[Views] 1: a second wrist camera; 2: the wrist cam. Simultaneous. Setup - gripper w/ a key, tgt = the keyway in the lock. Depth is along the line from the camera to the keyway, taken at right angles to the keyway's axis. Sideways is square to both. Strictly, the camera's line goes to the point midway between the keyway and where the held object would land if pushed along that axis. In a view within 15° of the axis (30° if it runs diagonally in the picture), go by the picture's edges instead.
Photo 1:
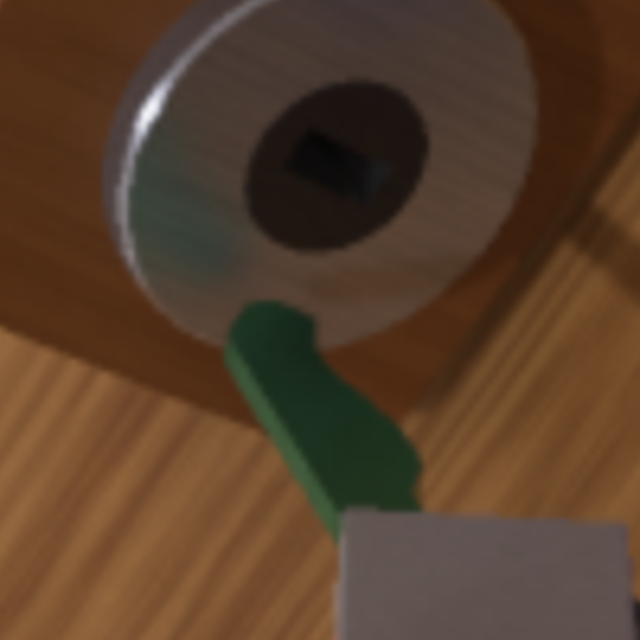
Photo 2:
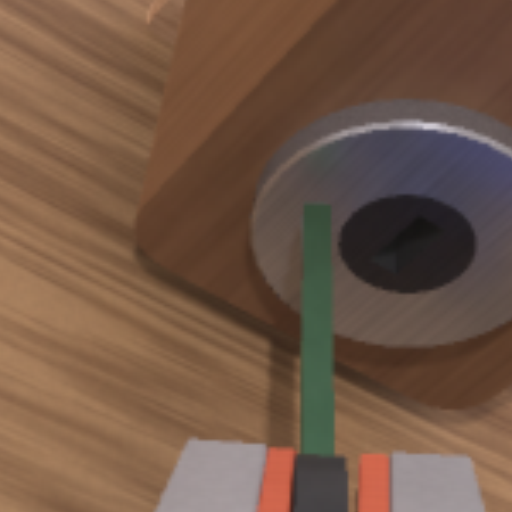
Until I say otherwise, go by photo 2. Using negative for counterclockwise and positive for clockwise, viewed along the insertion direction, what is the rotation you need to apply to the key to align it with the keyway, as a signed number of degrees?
+35°
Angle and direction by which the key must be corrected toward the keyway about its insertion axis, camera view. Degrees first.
35° clockwise
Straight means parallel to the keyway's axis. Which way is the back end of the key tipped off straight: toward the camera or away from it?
The back end is tipped toward the camera.
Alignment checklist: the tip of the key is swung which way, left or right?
left
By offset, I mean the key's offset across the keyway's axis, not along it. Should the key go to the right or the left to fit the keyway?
It should go to the right.
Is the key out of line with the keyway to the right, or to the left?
left
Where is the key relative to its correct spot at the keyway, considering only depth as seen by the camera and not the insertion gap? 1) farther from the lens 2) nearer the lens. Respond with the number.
2
